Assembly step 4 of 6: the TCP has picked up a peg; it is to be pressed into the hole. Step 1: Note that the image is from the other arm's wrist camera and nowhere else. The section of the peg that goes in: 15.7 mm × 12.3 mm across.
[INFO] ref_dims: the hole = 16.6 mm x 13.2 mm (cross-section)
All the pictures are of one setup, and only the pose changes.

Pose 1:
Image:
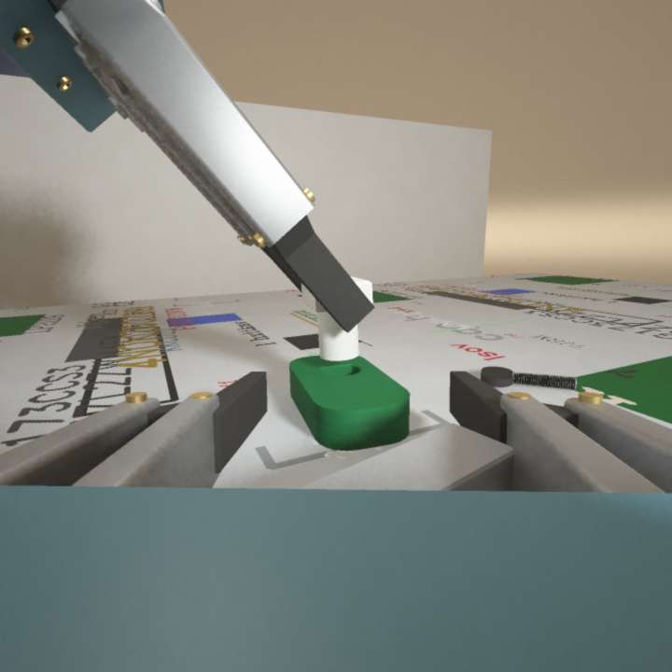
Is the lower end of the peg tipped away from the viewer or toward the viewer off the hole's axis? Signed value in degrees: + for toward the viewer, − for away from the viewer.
-1.0

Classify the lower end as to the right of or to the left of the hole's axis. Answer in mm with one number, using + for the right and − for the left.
-0.1

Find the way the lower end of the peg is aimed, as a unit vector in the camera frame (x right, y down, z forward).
[0.06, 0.97, 0.24]

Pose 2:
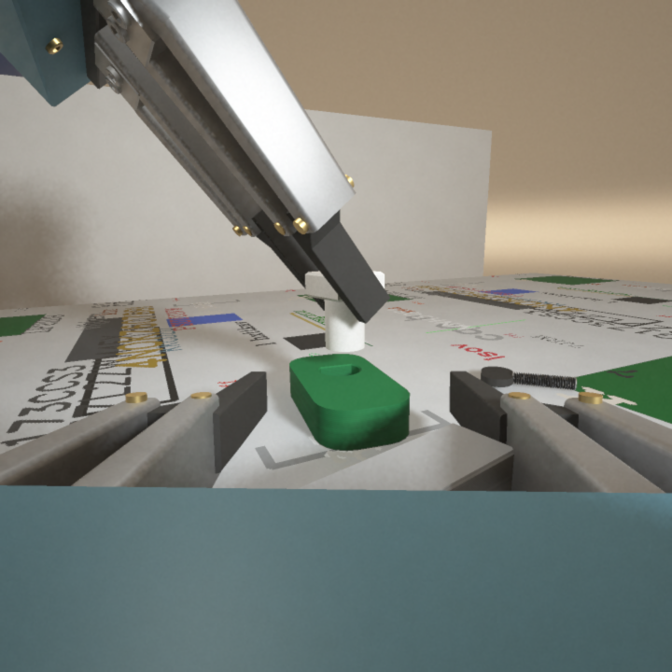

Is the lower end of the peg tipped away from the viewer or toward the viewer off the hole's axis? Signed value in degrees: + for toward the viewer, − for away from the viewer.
0.0

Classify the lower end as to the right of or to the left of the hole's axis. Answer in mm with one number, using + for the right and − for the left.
2.2

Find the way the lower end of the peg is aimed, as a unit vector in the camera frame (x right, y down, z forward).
[0.02, 0.97, 0.23]

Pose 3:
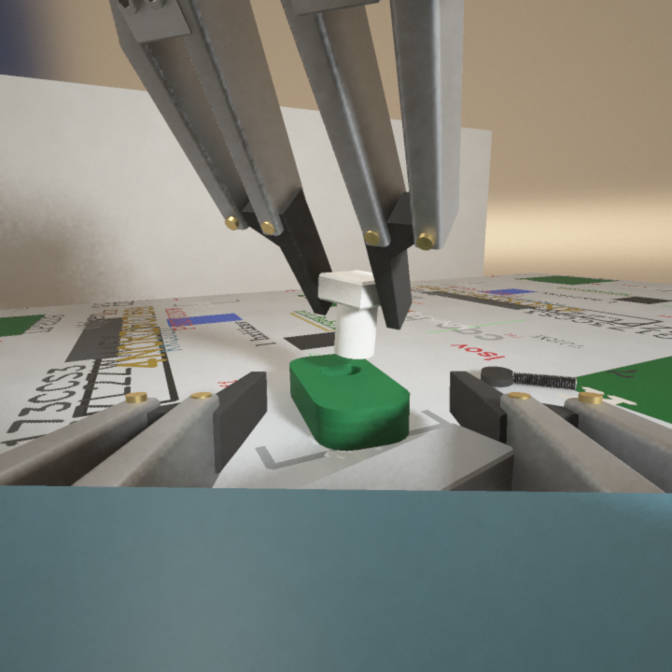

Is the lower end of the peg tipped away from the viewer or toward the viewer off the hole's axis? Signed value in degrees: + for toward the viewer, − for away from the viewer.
-3.6

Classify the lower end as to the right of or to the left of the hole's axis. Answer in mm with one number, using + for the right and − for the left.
5.6

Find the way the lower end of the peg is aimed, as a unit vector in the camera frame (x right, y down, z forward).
[-0.06, 0.96, 0.29]

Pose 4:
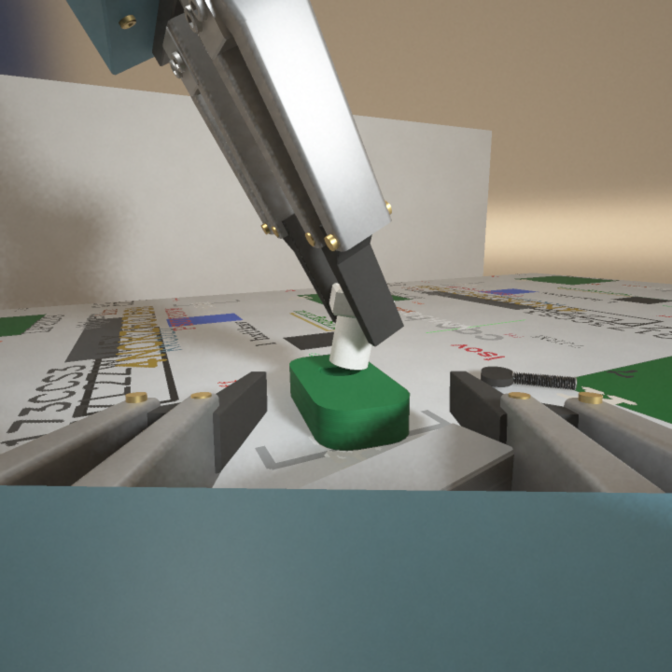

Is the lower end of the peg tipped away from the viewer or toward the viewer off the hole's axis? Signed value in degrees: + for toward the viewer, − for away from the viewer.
0.3

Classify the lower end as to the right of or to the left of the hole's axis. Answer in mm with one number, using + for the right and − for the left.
3.5

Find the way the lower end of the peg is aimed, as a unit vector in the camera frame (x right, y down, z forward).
[-0.17, 0.96, 0.22]

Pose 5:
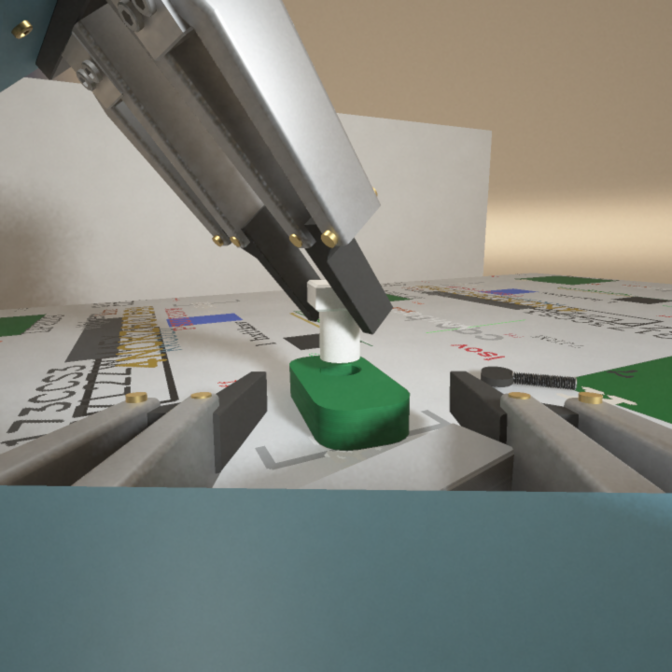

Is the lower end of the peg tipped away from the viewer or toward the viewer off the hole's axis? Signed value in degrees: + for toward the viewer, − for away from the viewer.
0.8

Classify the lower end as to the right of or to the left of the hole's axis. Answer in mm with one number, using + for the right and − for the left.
0.1

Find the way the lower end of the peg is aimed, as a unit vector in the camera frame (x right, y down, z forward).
[0.01, 0.98, 0.21]

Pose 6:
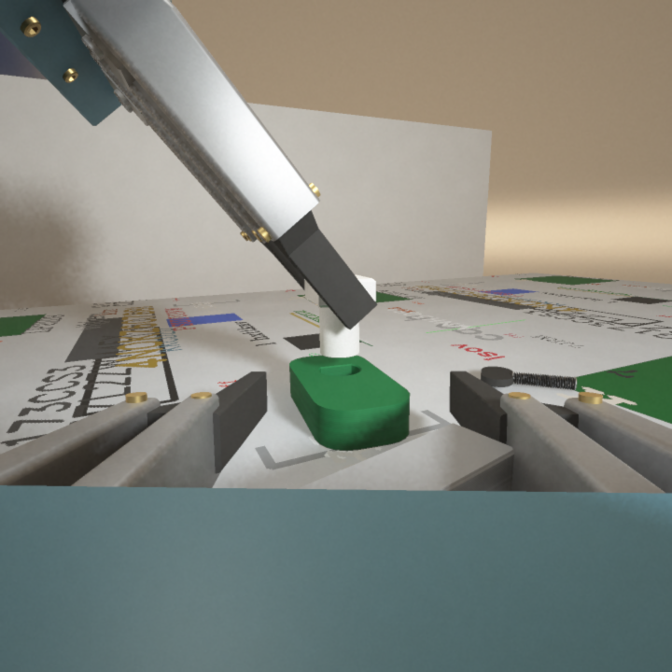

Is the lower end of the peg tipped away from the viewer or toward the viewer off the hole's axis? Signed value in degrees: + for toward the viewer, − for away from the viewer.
0.0

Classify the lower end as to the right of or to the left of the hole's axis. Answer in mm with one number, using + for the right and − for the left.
0.0

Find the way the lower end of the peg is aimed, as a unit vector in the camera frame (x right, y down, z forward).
[0.02, 0.97, 0.23]

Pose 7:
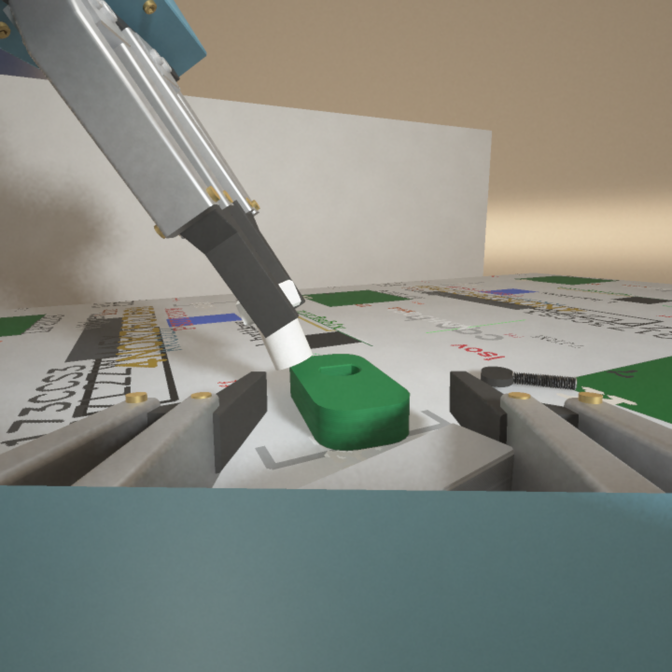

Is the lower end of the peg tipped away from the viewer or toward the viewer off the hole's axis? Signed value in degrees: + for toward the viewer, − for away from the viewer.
5.5

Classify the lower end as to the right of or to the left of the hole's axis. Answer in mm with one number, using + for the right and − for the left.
-18.2

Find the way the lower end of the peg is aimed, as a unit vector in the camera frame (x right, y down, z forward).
[0.38, 0.91, 0.14]

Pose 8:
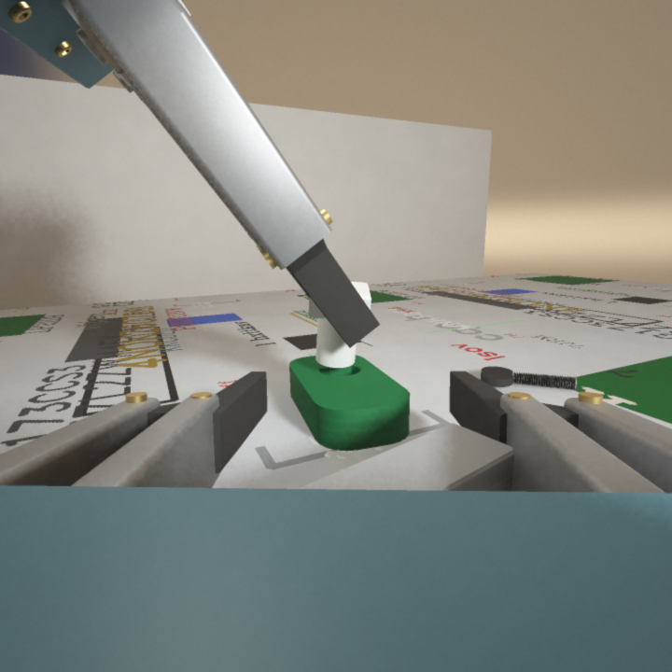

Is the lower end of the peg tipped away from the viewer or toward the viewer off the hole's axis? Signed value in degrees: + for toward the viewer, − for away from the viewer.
-7.7

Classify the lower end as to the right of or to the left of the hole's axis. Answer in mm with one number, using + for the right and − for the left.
-1.8

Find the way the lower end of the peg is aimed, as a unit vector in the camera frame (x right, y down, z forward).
[-0.07, 0.93, 0.35]
